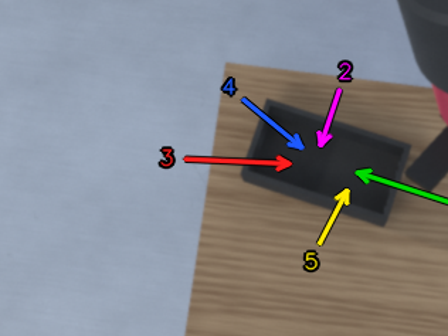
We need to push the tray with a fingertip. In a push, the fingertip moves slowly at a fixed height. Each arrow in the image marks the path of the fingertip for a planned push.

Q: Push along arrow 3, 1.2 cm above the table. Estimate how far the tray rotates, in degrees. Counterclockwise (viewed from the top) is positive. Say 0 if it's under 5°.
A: 0
